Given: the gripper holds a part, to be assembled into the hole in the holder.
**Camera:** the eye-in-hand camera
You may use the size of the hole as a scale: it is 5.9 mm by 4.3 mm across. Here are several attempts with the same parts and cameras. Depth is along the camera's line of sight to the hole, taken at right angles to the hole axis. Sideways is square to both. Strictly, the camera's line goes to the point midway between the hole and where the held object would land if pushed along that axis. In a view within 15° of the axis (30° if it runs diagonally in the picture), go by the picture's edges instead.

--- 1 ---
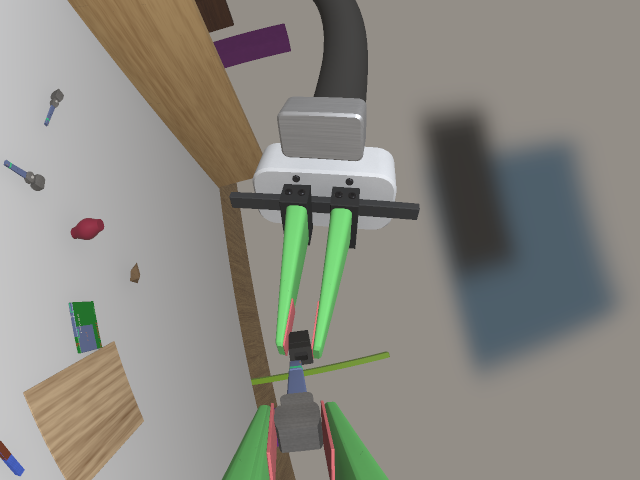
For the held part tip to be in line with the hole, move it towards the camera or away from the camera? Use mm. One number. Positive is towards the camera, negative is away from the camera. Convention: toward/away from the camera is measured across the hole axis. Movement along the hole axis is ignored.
2
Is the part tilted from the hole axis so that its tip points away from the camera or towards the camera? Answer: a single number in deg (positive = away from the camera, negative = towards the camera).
1
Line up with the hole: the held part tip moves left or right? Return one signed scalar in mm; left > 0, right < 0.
-3
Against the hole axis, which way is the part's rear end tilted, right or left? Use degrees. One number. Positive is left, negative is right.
1
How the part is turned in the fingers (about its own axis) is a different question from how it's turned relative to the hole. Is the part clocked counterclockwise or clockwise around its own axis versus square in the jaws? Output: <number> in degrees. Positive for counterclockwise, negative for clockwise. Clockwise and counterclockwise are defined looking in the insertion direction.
4

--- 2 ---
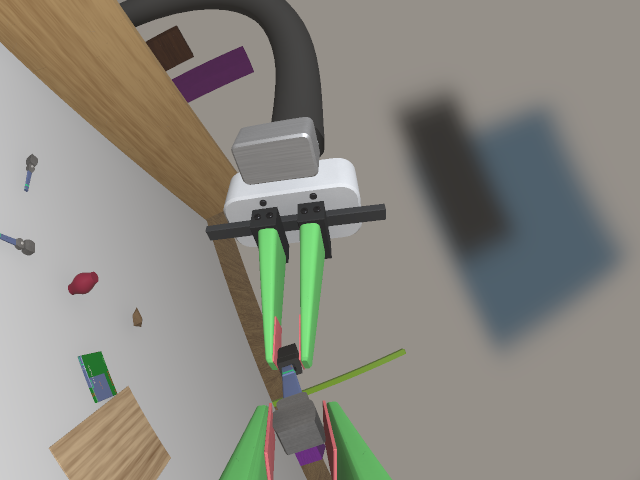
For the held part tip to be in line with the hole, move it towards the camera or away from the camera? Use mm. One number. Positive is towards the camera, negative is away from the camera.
-4
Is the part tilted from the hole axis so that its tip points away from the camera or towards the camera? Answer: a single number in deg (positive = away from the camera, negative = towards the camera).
1
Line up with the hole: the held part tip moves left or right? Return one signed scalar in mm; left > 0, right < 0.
-1
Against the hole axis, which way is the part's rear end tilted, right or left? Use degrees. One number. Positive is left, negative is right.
-2
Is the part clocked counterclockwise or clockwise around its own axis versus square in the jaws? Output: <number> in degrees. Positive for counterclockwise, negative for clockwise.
17

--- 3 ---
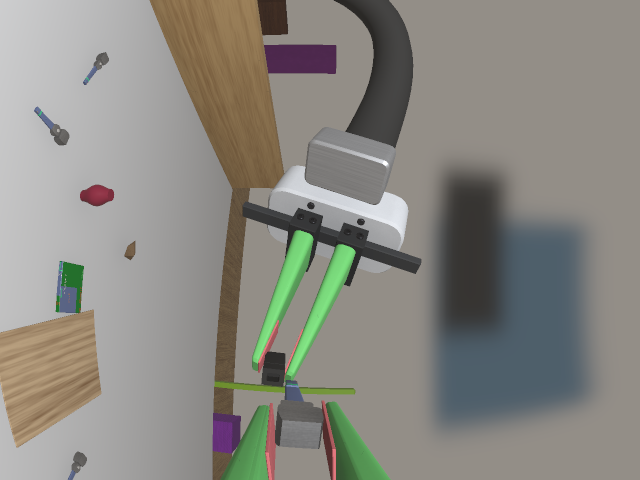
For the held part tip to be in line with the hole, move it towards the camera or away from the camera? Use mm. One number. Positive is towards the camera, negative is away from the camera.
1
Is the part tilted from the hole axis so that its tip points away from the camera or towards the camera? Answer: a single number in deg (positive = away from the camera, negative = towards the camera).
10
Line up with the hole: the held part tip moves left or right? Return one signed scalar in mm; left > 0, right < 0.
8
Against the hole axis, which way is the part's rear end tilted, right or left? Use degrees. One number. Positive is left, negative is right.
-2
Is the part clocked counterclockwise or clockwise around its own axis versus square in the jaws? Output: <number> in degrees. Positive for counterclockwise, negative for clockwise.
-9

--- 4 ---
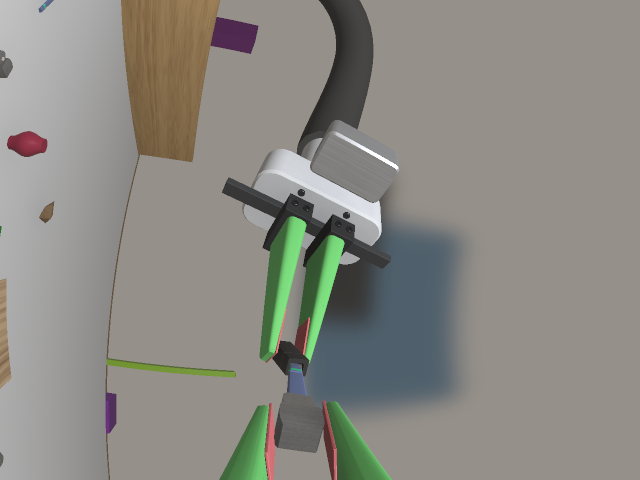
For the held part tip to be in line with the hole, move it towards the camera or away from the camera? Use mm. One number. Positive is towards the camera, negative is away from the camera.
-2
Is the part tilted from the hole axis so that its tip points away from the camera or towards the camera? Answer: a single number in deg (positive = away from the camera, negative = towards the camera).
16
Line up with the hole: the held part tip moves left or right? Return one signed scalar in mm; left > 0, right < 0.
-1
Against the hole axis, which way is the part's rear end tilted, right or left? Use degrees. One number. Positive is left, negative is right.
13
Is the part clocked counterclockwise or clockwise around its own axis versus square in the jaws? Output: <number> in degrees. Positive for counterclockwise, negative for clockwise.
-14

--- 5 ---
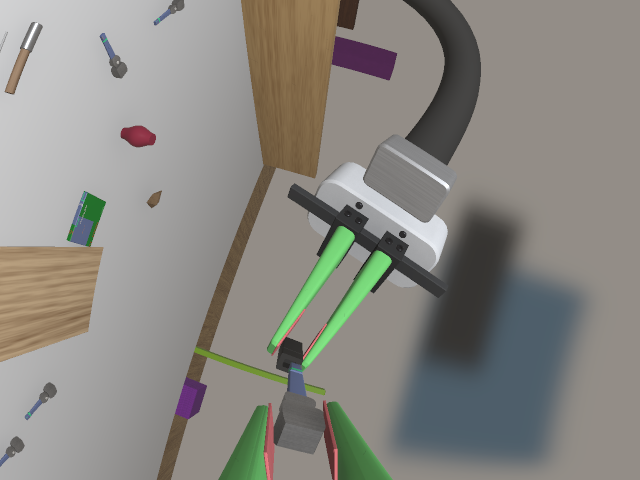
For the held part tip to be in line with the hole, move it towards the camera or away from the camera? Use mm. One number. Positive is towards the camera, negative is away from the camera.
-1
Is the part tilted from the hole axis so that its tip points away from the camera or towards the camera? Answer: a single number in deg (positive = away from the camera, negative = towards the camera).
2
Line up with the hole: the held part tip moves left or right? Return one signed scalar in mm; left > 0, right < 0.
3
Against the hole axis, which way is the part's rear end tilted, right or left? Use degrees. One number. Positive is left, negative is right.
-2
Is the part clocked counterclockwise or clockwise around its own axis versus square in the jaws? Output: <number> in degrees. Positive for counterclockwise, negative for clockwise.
-21

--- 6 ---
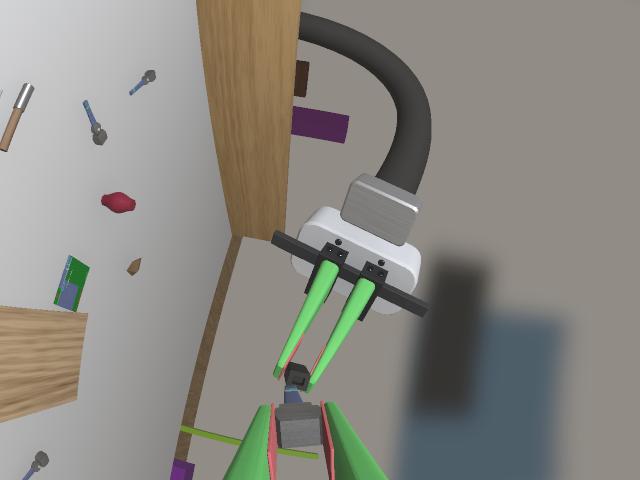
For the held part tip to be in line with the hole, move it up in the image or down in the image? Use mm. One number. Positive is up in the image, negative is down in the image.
1
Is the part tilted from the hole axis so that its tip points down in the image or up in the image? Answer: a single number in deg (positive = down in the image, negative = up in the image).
2
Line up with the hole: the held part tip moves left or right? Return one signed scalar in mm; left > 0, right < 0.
-4
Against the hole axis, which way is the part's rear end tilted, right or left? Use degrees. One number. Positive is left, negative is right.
1
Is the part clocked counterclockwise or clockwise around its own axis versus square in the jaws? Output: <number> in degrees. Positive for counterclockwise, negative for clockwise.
0

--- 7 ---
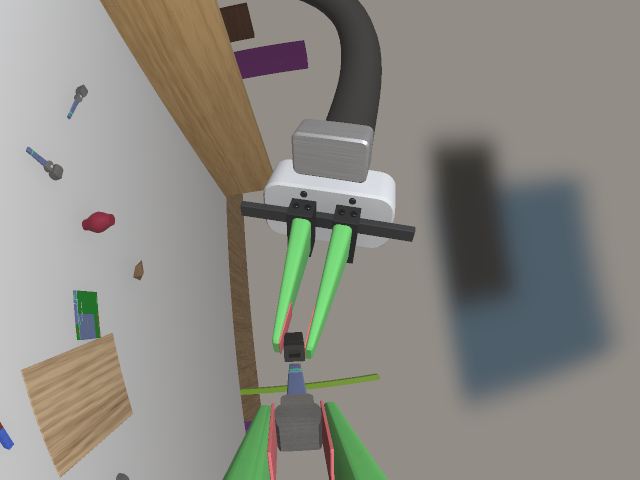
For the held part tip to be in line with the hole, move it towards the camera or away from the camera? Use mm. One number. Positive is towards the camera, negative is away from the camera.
0
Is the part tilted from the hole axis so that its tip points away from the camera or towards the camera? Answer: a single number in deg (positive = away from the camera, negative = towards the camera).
0
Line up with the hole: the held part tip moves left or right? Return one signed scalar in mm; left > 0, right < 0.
0
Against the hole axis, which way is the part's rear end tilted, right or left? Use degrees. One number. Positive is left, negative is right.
0
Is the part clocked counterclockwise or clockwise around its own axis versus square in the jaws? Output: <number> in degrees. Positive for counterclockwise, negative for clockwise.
0

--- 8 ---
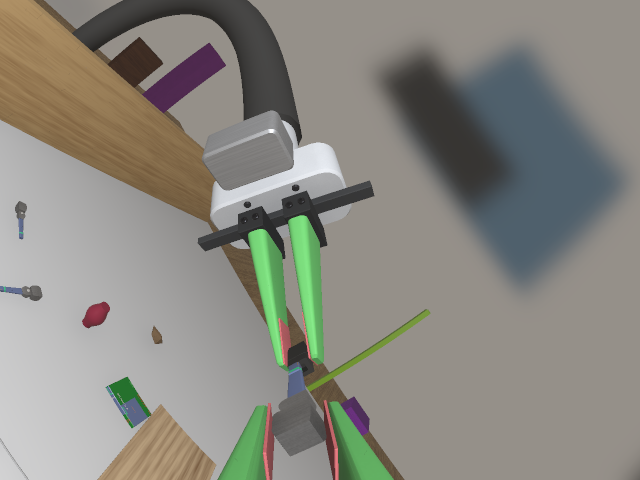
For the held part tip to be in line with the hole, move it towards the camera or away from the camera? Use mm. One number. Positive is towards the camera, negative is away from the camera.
-6
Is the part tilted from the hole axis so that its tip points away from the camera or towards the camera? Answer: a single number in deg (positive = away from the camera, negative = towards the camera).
2
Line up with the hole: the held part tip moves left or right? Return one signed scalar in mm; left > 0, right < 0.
-3
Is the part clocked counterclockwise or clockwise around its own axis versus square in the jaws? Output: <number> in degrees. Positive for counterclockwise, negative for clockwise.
26
